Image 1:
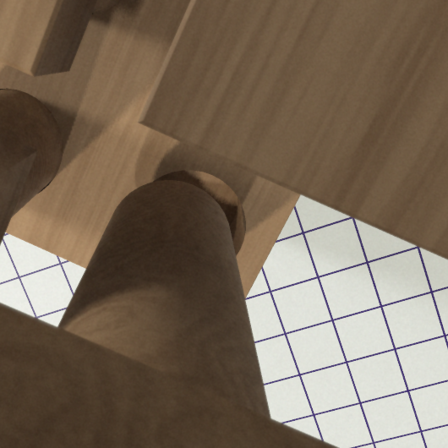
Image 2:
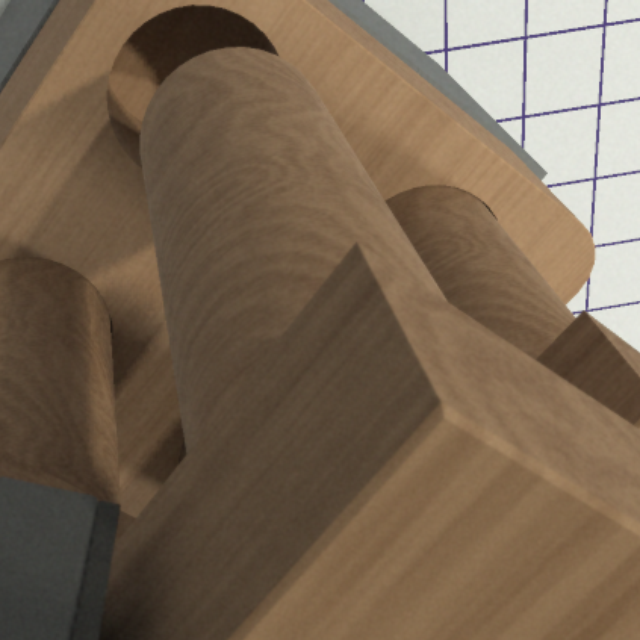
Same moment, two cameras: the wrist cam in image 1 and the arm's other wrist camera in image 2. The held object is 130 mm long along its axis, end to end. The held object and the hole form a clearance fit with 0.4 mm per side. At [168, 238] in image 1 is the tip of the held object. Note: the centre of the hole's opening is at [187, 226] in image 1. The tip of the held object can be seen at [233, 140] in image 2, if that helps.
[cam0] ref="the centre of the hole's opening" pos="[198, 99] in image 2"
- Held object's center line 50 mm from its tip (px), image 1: [158, 319]
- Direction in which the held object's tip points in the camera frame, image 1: [0.14, -0.23, 0.96]
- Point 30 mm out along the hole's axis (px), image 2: [216, 158]
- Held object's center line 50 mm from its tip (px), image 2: [281, 269]
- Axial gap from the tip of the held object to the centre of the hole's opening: 15.4 mm
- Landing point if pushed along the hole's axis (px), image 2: [222, 111]
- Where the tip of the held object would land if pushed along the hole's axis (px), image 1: [170, 222]
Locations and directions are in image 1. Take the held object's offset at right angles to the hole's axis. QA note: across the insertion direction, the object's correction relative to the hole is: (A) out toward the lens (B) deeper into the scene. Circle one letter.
B
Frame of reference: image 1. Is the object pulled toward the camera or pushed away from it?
pulled
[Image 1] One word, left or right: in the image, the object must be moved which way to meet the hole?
right
